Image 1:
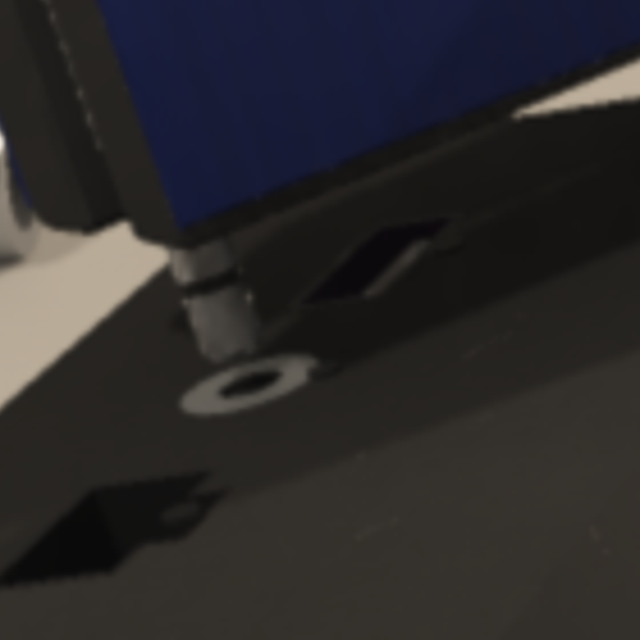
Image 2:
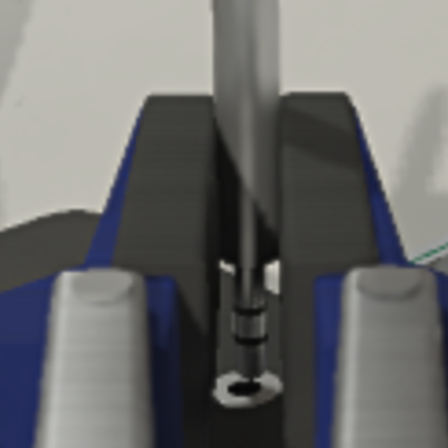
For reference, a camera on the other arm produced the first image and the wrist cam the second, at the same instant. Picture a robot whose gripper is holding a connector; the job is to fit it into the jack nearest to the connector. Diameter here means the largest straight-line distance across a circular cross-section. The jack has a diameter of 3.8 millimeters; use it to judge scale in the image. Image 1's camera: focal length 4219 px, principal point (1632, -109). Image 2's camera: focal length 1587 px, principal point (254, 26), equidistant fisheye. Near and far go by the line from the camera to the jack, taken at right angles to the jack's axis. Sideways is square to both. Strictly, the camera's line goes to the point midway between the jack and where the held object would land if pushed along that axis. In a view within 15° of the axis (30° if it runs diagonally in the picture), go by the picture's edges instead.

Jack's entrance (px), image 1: (250, 385)
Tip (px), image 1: (236, 353)
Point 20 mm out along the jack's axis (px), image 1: (148, 64)
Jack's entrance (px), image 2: (245, 388)
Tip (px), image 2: (251, 373)
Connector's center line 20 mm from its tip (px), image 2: (248, 200)
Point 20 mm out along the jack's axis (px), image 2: (227, 218)
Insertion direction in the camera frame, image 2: [0.09, 0.96, 0.28]
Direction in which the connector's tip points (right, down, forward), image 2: [0.01, 0.96, 0.28]
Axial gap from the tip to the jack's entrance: 1.8 mm
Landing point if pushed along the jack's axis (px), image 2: (252, 388)
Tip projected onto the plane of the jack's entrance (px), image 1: (245, 382)
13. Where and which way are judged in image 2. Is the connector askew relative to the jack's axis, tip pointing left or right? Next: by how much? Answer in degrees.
4° left
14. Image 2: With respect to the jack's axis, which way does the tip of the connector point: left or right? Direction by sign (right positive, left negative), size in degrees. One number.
-4
